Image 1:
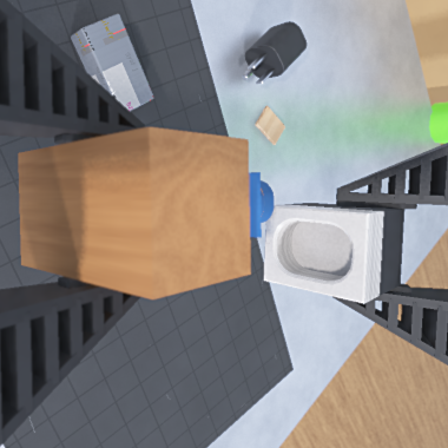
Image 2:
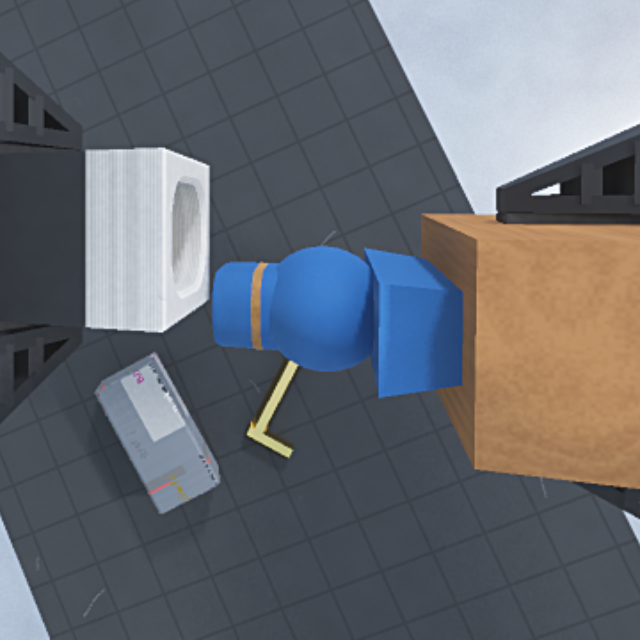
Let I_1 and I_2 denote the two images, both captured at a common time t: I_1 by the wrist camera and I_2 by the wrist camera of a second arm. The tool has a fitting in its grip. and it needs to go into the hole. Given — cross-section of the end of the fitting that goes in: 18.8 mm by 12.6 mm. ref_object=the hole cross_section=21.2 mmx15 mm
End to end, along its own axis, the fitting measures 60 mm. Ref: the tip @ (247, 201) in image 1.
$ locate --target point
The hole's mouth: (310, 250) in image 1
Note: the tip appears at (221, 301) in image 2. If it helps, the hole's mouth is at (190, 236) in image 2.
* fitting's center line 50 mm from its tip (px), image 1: (111, 208)
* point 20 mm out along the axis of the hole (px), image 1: (269, 259)
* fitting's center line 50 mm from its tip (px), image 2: (571, 318)
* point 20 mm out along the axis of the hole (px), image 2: (342, 237)
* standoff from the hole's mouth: 1.1 mm
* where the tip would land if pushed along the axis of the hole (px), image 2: (215, 301)
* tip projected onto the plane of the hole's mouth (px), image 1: (249, 201)
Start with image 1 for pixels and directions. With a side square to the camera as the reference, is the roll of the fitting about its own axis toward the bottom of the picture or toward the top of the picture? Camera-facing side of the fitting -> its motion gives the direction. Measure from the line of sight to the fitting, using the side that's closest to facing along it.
down
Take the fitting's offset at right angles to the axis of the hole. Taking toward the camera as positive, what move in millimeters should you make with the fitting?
16.7 mm
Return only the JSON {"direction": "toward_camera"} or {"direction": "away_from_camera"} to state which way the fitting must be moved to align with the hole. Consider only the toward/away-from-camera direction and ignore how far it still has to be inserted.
{"direction": "toward_camera"}
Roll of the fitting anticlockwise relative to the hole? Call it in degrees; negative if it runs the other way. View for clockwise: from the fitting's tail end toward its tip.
3
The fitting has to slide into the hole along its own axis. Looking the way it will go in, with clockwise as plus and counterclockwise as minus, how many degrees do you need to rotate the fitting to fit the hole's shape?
+3°
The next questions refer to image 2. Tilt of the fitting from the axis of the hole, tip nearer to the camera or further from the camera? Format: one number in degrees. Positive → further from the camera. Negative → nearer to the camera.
0
